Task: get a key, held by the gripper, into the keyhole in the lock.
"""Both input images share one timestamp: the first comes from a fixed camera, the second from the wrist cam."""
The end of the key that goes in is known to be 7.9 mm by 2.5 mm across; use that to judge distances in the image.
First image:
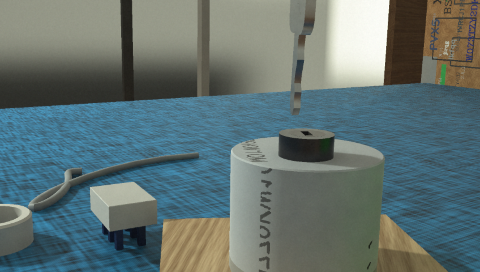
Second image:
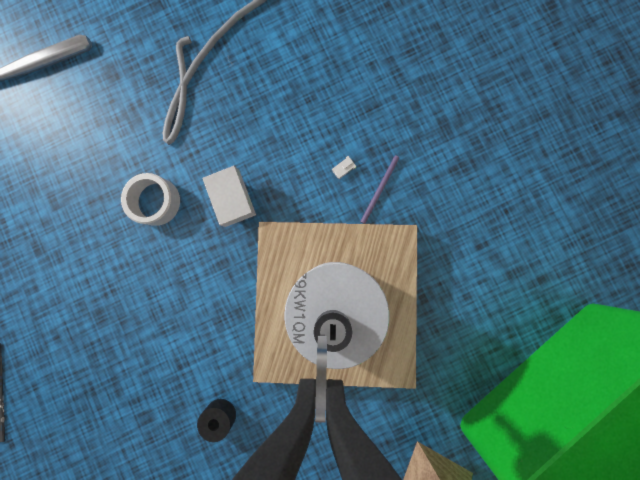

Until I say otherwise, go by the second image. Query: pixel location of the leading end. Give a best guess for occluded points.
[322, 340]
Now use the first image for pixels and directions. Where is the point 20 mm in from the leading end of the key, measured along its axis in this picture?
[298, 60]
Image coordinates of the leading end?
[294, 114]
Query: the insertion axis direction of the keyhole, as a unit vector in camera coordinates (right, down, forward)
[-0.02, 0.98, 0.20]
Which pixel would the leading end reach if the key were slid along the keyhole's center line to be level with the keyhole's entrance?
[293, 134]
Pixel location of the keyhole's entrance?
[306, 133]
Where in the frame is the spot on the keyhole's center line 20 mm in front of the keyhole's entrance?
[308, 80]
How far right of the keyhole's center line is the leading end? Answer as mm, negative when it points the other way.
-4.8
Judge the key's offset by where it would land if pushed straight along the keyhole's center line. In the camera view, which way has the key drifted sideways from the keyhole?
To the left
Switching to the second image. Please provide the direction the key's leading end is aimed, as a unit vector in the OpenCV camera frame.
[0.01, 0.01, 1.00]
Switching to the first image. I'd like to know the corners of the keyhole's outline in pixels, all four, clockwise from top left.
[300, 131], [308, 131], [313, 135], [305, 135]
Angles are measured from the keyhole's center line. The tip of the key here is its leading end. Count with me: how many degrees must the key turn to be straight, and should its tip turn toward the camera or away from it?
2 degrees, toward the camera.
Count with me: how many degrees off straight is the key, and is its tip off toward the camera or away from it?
2 degrees, away from the camera.
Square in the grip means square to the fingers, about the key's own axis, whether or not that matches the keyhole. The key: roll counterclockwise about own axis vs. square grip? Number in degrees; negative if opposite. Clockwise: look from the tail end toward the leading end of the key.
0
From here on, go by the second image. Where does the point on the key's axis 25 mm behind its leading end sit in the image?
[321, 358]
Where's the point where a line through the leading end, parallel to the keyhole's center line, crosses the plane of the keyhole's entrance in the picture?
[322, 336]
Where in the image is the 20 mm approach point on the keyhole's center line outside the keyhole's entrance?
[333, 342]
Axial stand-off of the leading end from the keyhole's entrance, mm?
7.8 mm
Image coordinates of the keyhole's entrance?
[332, 332]
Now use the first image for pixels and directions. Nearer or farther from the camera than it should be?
nearer
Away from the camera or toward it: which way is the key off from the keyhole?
toward
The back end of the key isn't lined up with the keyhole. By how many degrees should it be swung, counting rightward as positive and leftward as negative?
-2°
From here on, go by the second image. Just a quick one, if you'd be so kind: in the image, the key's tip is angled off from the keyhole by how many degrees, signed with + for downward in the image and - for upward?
-3°
